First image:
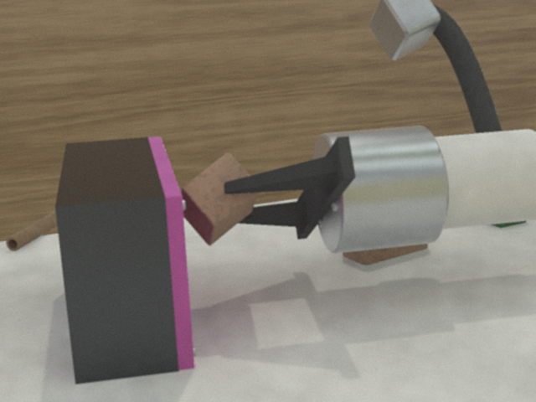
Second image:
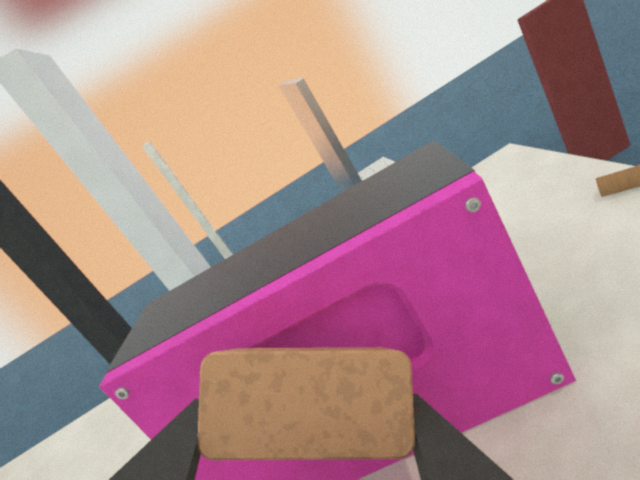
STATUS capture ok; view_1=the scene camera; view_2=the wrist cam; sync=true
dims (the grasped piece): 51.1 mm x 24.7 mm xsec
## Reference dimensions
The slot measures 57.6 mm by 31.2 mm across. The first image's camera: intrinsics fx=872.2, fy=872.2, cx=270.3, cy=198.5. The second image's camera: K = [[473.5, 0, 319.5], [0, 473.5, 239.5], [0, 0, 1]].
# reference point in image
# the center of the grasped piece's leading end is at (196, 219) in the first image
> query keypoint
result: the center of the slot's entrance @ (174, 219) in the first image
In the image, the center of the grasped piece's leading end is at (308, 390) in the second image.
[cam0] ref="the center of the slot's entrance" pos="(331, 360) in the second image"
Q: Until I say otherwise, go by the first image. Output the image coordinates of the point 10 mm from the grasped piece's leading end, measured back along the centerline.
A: (211, 206)
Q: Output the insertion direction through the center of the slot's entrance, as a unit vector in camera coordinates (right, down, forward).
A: [-0.98, 0.09, -0.17]
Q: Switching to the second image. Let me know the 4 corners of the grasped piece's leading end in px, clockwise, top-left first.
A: (226, 350), (391, 349), (394, 431), (224, 432)
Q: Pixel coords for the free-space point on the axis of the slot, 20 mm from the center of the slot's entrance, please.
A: (335, 404)
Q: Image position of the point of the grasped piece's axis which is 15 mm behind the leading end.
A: (307, 396)
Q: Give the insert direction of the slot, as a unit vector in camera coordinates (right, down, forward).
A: [-0.03, -0.38, 0.92]
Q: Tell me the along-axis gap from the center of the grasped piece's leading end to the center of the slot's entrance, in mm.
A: 10.5
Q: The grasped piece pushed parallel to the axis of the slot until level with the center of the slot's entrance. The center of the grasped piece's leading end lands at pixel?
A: (308, 368)
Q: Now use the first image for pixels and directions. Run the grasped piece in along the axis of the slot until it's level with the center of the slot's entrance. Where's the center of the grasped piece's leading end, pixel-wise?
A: (175, 221)
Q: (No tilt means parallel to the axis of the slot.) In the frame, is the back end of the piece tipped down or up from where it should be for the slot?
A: up
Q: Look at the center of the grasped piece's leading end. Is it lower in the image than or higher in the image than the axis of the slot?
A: Lower
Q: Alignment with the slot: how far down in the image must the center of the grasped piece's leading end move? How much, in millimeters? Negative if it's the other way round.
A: -1.1
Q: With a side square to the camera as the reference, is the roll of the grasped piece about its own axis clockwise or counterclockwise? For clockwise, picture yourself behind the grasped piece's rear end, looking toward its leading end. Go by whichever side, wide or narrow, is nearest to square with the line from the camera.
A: Clockwise
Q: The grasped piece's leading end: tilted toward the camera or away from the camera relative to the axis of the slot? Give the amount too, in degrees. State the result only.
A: 7.1° toward
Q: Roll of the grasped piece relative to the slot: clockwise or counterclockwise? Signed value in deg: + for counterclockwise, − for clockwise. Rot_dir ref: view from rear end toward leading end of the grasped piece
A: -30.5
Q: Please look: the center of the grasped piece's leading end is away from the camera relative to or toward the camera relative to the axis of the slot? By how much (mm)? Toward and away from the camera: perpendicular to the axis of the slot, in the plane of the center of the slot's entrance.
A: 7.8 mm toward
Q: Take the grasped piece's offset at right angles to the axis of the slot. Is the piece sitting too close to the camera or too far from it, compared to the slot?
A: Too close
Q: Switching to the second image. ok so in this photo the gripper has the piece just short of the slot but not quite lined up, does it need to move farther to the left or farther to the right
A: farther to the right
